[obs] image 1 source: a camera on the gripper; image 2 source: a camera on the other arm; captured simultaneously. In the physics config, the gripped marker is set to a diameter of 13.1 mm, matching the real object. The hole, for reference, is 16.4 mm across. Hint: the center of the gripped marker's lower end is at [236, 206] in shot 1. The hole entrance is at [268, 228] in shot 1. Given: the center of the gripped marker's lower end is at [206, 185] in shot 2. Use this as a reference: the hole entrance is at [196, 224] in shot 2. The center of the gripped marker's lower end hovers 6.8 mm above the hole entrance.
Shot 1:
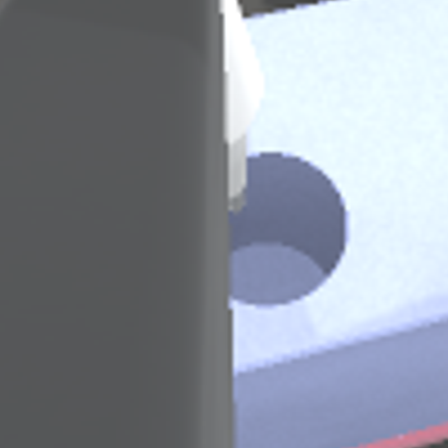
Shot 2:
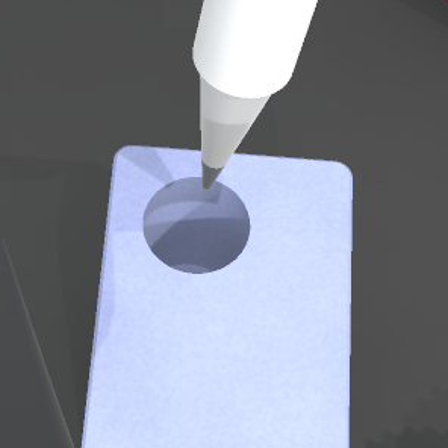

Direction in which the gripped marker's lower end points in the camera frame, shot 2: [-0.10, 0.52, 0.85]
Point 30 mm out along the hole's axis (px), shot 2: [208, 122]
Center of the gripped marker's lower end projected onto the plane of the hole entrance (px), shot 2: [204, 206]
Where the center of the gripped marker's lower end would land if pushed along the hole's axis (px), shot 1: [236, 226]
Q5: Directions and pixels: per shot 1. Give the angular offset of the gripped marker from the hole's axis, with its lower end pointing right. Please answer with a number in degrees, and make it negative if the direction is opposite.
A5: 9
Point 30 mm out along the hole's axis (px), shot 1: [273, 132]
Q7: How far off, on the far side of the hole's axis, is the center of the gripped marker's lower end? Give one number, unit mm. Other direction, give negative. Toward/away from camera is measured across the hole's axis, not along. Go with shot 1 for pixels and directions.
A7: 0.2
